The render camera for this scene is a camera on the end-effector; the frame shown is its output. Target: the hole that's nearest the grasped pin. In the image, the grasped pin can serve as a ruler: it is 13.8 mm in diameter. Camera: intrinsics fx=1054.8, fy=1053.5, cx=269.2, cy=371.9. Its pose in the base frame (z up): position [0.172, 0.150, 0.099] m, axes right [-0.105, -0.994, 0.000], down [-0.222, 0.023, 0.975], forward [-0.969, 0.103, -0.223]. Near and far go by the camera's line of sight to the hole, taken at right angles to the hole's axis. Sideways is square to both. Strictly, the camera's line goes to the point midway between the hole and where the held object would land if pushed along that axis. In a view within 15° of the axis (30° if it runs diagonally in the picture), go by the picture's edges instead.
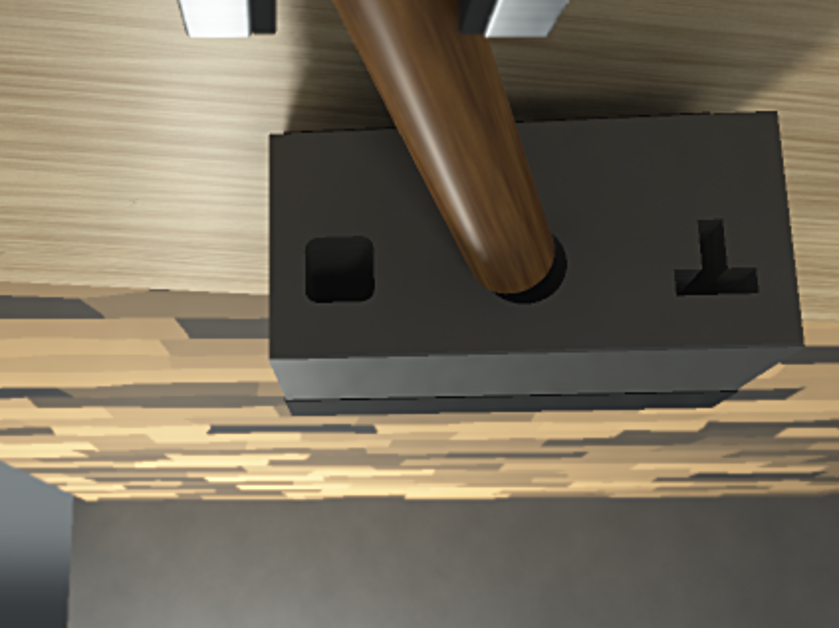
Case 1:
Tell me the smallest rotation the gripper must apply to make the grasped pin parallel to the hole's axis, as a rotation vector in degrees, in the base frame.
[0, -7, -16]
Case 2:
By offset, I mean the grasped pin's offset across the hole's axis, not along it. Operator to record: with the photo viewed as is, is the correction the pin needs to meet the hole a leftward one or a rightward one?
Rightward
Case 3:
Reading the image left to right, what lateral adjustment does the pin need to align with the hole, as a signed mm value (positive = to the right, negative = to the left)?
+2.4 mm
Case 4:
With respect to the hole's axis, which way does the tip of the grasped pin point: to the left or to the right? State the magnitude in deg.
Right, 17.2°
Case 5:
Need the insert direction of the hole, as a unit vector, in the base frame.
[-1.00, 0.00, 0.00]
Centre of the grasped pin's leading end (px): [511, 254]
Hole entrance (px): [523, 263]
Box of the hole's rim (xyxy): [480, 223, 566, 303]
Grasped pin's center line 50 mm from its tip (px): [440, 83]
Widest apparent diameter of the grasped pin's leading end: 87 px
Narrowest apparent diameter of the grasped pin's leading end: 75 px
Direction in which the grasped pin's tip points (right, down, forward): [0.37, 0.32, 0.87]
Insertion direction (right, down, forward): [0.11, 0.22, 0.97]
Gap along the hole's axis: 3.4 mm
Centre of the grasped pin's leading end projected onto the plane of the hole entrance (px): [508, 261]
